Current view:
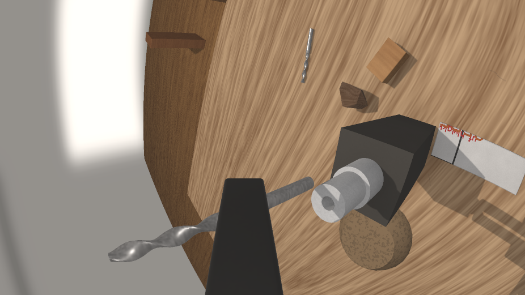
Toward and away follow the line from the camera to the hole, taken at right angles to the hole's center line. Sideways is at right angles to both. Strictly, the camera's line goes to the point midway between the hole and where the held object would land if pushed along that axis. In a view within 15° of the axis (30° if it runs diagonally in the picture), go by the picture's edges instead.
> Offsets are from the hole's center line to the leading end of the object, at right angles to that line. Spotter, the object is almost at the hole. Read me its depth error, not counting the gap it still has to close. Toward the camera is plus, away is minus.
-0.9 mm
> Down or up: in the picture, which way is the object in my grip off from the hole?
up
